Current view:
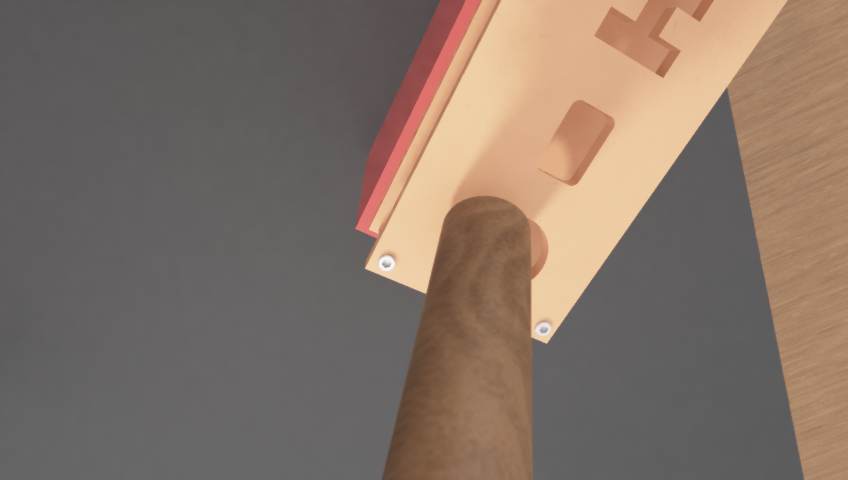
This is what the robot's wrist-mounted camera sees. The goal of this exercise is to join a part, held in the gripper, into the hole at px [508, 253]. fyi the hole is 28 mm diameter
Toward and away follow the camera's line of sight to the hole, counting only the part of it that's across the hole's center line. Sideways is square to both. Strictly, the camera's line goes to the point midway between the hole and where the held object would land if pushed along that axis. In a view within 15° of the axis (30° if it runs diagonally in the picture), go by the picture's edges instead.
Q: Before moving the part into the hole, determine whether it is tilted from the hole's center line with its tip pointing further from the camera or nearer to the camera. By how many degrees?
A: 7° nearer
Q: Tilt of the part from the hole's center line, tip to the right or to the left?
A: Right
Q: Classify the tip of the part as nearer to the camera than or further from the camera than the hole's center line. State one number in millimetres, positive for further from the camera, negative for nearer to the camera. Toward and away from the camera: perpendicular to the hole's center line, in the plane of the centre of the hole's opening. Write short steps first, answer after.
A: Tip at [485, 233], hole at [508, 253]
Gap along the axis ≈ 9.4 mm
Pushed straight in, it lands at [480, 222]
Its miss has a component of 40.4 px nearer to the camera
Scale that way ≈ 2.67 px/mm
Offset = 40.4 / 2.67 = 15.1 mm
So: -15.1
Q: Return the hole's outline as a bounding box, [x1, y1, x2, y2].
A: [468, 215, 548, 289]
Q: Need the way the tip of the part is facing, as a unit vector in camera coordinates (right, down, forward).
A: [0.17, -0.61, 0.77]
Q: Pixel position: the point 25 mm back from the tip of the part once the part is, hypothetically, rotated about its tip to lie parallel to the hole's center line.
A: [503, 268]
